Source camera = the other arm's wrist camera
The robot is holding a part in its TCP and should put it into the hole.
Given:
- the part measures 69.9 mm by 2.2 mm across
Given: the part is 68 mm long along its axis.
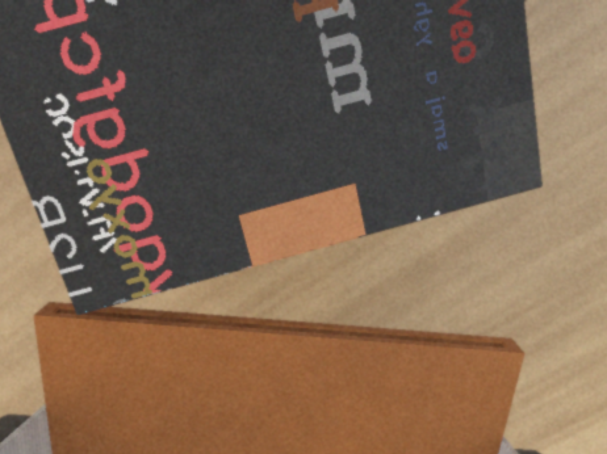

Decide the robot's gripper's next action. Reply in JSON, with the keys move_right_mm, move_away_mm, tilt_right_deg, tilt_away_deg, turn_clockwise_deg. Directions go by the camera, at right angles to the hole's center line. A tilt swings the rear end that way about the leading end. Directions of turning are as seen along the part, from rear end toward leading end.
{"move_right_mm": -2.9, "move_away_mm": 1.1, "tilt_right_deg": 19, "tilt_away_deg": -7, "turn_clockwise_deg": 7}
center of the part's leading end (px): (310, 250)
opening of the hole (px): (285, 327)
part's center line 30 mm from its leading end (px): (252, 11)
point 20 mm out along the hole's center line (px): (294, 189)
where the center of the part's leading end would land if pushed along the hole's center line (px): (303, 331)
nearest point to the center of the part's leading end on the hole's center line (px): (290, 247)
